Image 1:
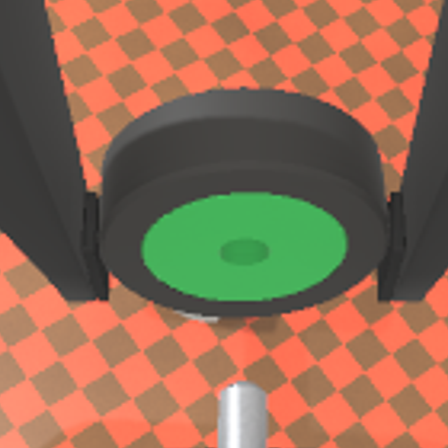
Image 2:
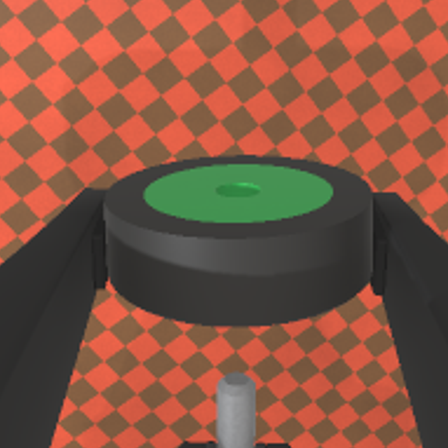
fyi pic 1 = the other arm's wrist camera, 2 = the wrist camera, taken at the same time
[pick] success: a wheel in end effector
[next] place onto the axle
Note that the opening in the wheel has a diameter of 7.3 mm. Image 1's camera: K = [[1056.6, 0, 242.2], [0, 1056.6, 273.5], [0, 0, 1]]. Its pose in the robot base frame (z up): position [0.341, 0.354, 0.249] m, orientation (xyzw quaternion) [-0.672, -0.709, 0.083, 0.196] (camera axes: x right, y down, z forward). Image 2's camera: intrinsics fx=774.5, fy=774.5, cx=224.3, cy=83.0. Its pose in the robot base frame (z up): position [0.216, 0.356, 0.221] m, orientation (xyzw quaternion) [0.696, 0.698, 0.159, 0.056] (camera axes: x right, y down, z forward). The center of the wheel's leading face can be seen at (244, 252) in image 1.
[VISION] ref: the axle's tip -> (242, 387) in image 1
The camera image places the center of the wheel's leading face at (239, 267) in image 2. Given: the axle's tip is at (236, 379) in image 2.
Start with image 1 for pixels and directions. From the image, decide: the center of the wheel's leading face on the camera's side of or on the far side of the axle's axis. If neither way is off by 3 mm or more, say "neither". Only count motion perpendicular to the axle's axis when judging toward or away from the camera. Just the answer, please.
neither
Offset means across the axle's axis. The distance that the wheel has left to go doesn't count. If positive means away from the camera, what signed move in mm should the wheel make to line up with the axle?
+1.2 mm
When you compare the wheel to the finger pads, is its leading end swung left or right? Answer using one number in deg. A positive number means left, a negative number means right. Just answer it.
-2
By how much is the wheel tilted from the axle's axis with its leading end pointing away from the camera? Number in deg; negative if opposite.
-1
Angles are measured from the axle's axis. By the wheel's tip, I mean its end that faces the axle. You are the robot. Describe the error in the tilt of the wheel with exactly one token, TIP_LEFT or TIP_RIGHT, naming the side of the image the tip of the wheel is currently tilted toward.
TIP_RIGHT
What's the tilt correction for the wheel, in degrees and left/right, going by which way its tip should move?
2° left
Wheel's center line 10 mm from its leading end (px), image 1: (242, 194)
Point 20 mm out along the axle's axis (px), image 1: (242, 257)
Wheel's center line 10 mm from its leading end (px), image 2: (238, 206)
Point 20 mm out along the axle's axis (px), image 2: (238, 265)
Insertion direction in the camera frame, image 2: [-0.01, 0.98, 0.19]
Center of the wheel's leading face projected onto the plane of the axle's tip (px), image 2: (238, 383)
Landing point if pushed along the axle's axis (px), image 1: (244, 383)
